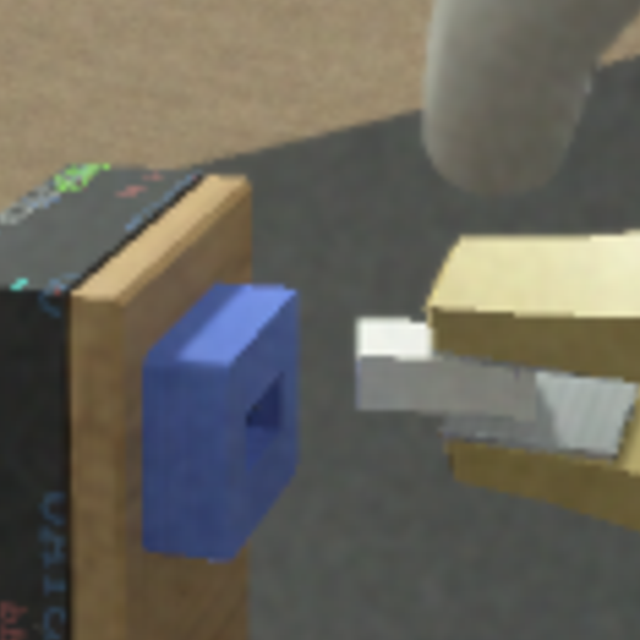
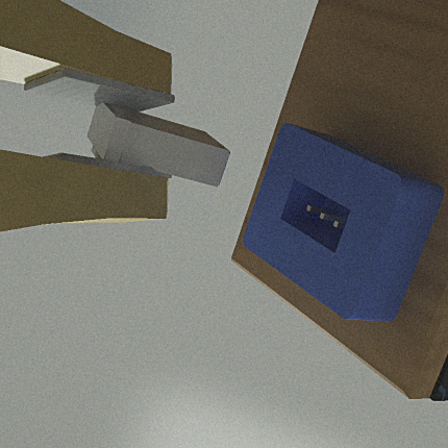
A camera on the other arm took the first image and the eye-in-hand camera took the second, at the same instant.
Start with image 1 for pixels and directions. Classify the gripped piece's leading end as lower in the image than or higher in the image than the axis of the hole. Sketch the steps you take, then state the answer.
Leading end at (356, 363), hole at (264, 421)
Gap along the axis ≈ 3.9 mm
Pushed straight in, it lands at (318, 359)
Its miss has a component of 66.4 px toward the top of the picture
Scale that way ≈ 10.38 px/mm
Offset = 66.4 / 10.38 = 6.4 mm
Answer: Higher

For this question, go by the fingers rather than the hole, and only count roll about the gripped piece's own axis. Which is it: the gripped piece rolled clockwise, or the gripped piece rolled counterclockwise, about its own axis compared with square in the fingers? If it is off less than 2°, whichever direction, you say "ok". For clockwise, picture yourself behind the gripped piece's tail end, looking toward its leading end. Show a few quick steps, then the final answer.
Across its leading end, its midline runs from (355, 389) to (357, 337)
Square in the fingers, that would run from (355, 383) to (357, 342)
So it's rolled about 24° clockwise
Answer: Clockwise

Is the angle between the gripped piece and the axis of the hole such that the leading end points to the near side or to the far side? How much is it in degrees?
Near side, 12°

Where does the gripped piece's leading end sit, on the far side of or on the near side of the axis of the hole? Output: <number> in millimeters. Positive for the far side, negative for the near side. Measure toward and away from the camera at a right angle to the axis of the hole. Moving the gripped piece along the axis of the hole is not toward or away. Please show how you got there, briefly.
Image 1: leading end at (356, 363), hole at (264, 421)
Image 2: leading end at (212, 158), hole at (313, 214)
Let g be the gap along the axis, d the offset away from image 1's camera, and s the offset downward in image 1
s ≈ -6.4 mm
In image 1 it looks 8.5 mm out along the axis: 0.97 g + 0.24 d = 8.5
In image 2 it looks -5.5 mm across the axis (down is positive): -0.55 d - 0.84 s = -5.5
Solving: g = 3.9 mm, d = 19.8 mm
Answer: 19.8

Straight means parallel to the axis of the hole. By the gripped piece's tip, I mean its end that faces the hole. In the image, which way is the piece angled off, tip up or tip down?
Tip down

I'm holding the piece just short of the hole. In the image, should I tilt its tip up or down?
Up
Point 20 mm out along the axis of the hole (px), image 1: (479, 443)
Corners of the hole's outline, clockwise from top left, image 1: (281, 371), (281, 429), (247, 473), (247, 412)
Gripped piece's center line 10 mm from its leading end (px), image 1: (458, 367)
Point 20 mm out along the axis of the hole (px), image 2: (186, 191)
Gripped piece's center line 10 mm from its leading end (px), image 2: (149, 140)
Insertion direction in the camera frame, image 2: [0.76, 0.12, 0.64]
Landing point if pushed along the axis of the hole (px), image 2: (234, 163)

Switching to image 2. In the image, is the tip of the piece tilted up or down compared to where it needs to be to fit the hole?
down

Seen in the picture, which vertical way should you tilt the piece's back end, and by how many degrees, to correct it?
Down, 3°
